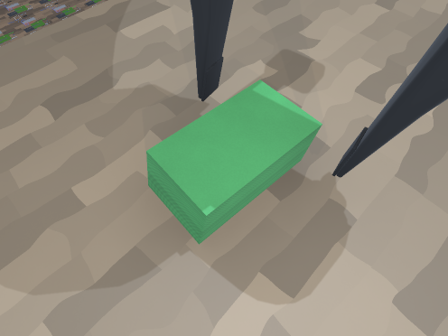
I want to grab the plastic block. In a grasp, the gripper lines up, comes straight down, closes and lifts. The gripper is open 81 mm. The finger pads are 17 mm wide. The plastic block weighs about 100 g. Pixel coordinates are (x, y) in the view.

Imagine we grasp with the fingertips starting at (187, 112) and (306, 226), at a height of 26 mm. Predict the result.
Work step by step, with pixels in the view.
Way in: clear.
The fingers overlap it by 7 mm from their tips.
Width at the pads: 41 mm
Once gripped, the pads press on it head-on.
Weight: about 100 g
Center of mass: (231, 156), 5 mm horizontally from the middle of where it's gripped
The pads can hold that.
Answer: It's held firmly, and lifts cleanly.
